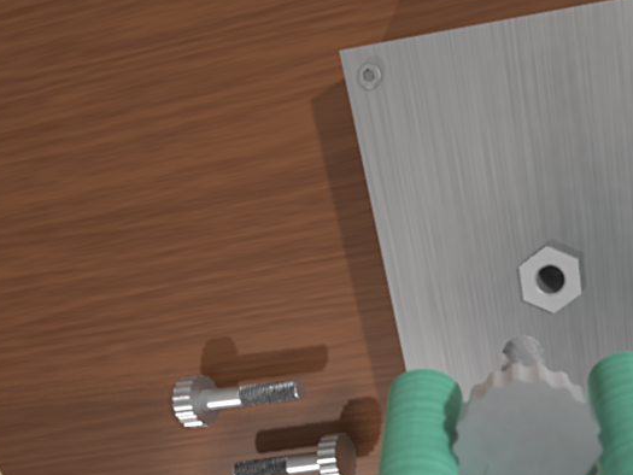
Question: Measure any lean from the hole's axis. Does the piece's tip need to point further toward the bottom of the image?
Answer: No

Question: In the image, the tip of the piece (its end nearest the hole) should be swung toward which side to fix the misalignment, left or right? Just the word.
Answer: right

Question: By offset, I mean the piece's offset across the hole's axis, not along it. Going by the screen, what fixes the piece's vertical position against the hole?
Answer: Bring it lower

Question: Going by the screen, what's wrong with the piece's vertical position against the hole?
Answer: It's high

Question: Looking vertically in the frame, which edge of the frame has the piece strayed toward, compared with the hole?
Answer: The top edge
